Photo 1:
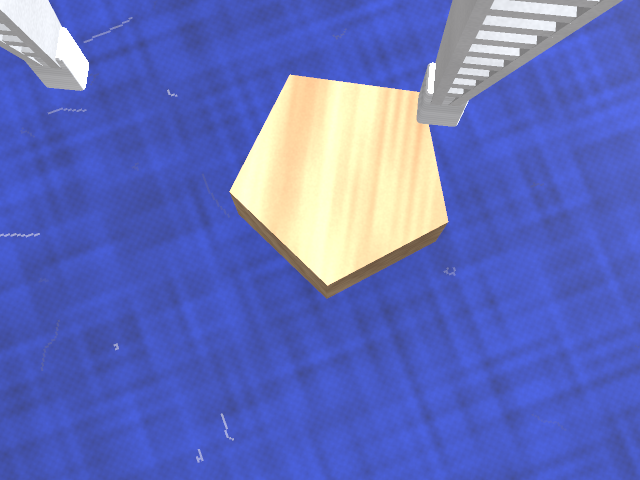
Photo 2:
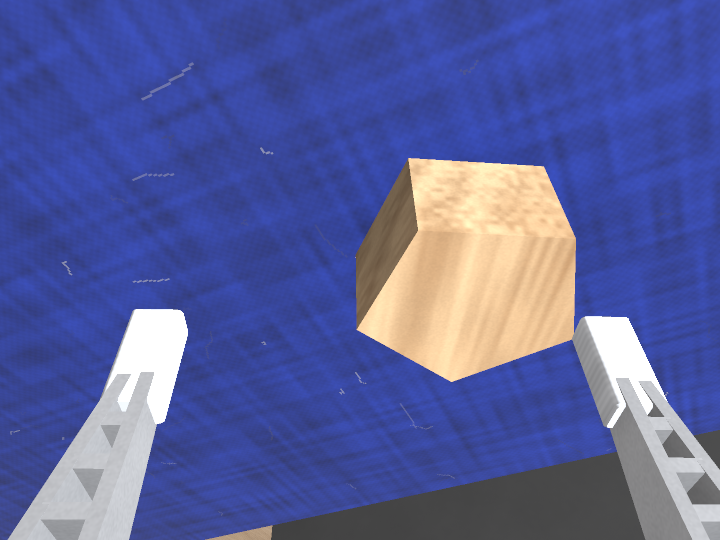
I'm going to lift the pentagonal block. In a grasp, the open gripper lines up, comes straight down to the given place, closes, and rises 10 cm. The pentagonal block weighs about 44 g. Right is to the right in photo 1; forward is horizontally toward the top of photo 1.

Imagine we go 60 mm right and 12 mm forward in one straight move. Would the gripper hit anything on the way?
No
